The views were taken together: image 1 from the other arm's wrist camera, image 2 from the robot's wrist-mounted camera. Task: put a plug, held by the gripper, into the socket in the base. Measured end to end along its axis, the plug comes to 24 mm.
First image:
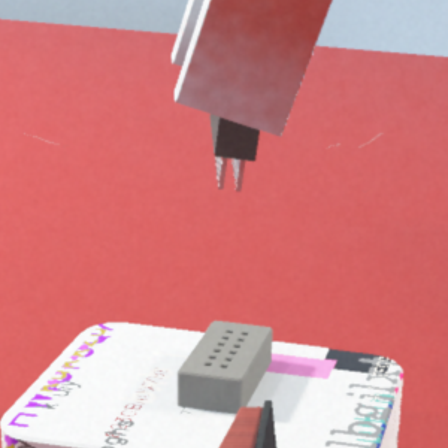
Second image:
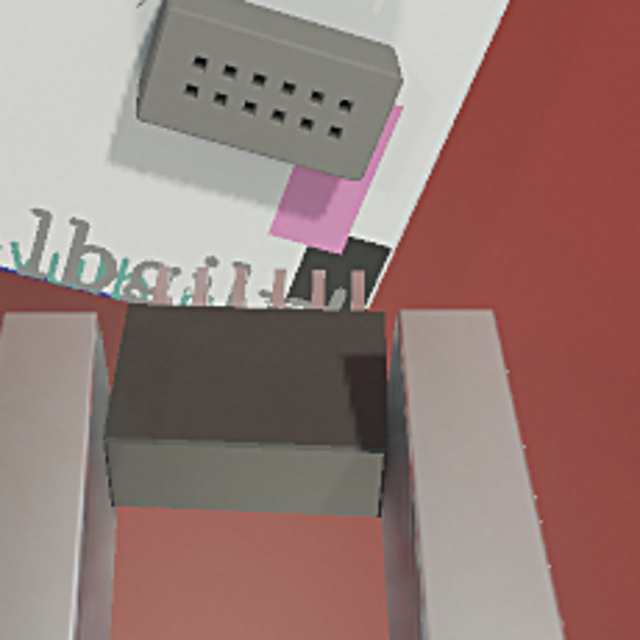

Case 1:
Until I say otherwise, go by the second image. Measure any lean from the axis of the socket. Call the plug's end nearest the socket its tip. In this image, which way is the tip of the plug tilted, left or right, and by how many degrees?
Right, 5 degrees
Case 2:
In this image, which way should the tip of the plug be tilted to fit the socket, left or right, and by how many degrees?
Left, 5 degrees
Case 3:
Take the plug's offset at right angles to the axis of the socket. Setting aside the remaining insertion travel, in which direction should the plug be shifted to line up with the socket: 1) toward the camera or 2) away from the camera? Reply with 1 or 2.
2
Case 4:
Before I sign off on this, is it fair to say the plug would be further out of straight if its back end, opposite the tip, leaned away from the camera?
Yes
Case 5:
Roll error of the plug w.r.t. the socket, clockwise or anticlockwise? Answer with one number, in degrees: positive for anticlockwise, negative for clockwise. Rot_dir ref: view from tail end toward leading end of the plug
18
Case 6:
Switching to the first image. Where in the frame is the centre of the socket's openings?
(227, 348)
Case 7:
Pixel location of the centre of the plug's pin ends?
(227, 173)
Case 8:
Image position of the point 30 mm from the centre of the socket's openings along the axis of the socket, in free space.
(229, 218)
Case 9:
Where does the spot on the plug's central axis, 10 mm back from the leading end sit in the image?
(233, 126)
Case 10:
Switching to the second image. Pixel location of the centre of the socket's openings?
(268, 99)
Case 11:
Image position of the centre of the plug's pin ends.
(260, 288)
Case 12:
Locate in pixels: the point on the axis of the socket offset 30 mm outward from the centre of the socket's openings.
(279, 235)
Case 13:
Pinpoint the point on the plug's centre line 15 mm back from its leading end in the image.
(251, 402)
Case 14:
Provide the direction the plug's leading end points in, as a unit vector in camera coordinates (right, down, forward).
[0.08, -0.72, 0.69]
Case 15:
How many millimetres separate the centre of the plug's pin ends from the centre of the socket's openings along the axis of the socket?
40.5 mm
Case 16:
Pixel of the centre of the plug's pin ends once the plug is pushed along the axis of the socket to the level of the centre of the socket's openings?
(250, 94)
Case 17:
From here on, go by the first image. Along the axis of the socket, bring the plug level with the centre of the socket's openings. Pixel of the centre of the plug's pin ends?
(224, 352)
